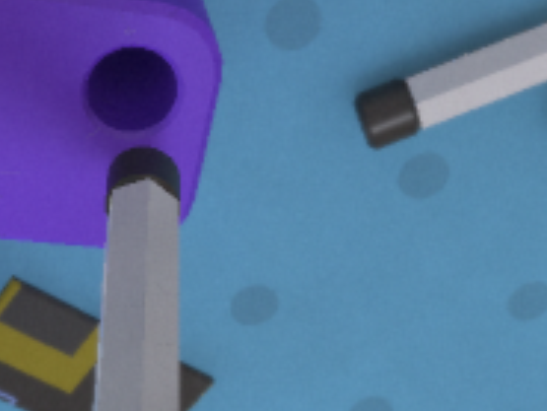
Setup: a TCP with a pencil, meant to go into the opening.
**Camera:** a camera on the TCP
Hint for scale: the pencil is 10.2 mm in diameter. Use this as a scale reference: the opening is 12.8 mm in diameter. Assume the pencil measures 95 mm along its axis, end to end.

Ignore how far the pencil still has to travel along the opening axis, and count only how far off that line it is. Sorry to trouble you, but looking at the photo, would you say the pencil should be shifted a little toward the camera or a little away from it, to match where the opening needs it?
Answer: toward
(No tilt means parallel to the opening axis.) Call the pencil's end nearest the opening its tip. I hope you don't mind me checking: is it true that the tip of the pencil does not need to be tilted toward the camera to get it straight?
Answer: No
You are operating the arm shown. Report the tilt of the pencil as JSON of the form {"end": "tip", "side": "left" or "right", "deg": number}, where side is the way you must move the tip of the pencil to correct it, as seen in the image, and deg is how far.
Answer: {"end": "tip", "side": "left", "deg": 8}
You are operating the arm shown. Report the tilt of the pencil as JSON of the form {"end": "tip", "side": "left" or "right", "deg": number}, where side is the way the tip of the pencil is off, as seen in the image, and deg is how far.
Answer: {"end": "tip", "side": "right", "deg": 8}
